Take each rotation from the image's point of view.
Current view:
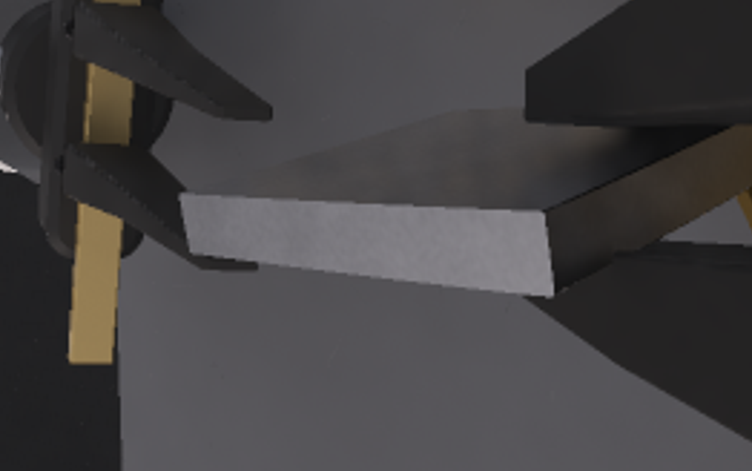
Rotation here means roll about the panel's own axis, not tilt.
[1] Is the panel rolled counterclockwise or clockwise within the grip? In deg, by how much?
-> 15° counterclockwise
